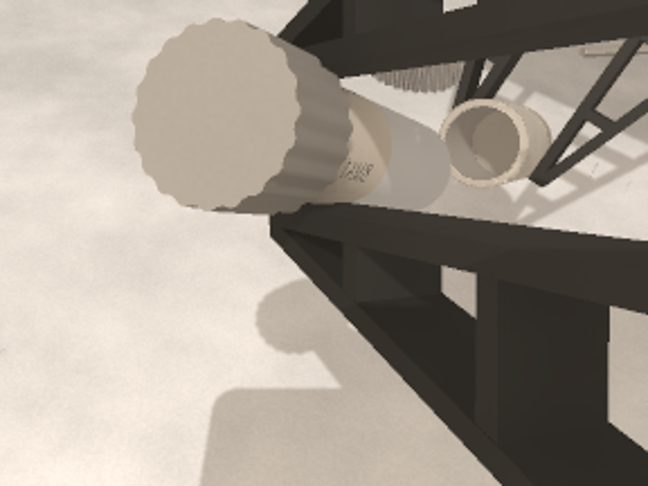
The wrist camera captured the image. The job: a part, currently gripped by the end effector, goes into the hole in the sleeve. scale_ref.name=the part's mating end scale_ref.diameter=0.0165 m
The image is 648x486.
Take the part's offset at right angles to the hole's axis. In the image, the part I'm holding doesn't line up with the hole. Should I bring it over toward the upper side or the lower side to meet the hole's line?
upper
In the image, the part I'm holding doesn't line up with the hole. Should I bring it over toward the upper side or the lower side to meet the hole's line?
upper
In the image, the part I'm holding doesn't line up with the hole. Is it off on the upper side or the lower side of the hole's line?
lower
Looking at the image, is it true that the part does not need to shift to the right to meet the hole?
No
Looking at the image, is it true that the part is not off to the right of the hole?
Yes
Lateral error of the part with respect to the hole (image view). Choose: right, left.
Left
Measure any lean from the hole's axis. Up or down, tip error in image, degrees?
Down 6°
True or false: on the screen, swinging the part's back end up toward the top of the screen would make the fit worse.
True
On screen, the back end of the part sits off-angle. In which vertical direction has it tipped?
Up
